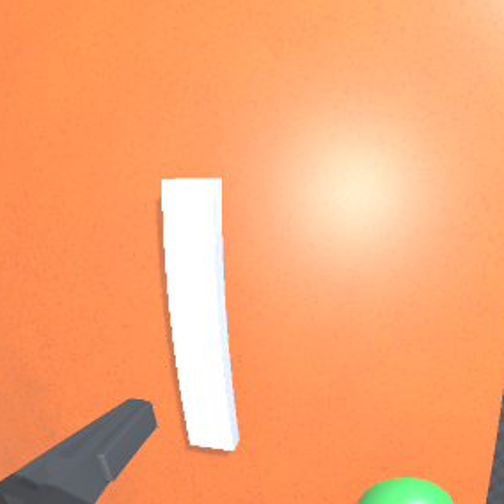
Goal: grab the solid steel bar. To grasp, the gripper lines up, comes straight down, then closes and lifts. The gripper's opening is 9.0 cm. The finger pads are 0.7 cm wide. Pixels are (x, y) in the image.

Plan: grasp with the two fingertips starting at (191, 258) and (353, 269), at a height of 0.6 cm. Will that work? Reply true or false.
false
